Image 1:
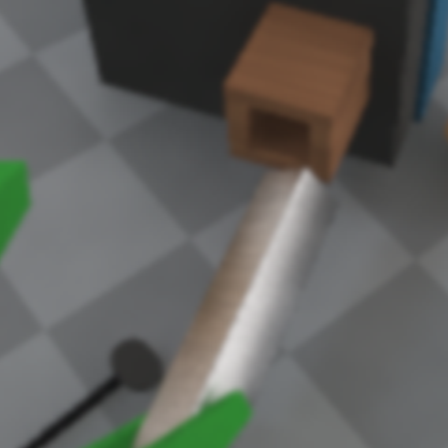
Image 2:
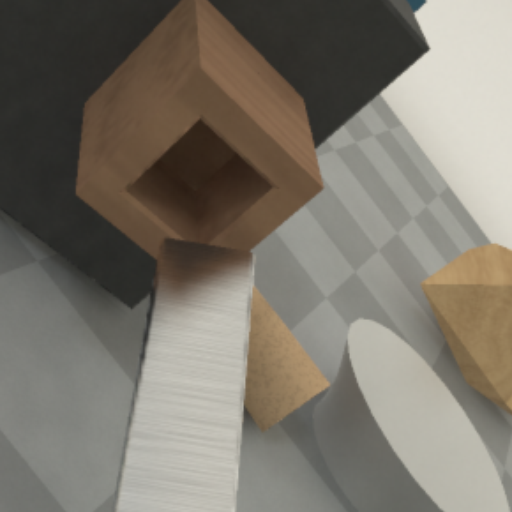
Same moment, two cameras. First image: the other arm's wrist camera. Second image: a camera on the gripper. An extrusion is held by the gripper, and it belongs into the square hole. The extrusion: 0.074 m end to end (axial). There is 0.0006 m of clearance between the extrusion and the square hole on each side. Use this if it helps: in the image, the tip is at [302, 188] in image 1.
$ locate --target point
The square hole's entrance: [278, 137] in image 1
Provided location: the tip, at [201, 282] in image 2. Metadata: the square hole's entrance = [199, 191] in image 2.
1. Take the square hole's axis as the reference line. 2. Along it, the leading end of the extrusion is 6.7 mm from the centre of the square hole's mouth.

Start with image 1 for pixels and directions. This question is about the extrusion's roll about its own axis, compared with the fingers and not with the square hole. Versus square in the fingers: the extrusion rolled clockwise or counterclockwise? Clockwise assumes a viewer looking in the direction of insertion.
Clockwise
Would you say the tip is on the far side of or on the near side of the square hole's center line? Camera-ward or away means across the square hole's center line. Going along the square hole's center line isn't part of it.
Far side
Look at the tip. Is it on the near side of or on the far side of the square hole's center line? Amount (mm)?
Far side, 6 mm
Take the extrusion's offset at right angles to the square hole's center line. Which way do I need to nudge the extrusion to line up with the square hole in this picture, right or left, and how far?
Left, 11 mm
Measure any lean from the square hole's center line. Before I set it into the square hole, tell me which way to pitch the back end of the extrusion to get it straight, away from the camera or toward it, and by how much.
Toward the camera by 7.9°
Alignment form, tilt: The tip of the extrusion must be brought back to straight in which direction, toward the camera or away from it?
The tip must be brought back 7.9° away from the camera.
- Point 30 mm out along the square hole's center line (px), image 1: [230, 233]
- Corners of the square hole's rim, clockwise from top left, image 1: [246, 107], [309, 125], [309, 166], [248, 148]
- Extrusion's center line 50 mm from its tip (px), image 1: [216, 375]
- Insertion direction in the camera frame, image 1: [0.31, -0.69, 0.65]
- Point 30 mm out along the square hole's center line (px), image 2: [207, 307]
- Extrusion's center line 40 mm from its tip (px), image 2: [176, 473]
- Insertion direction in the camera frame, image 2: [-0.01, -0.72, 0.69]
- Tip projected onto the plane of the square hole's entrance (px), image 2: [199, 258]
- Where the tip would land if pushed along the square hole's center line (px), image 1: [311, 168]
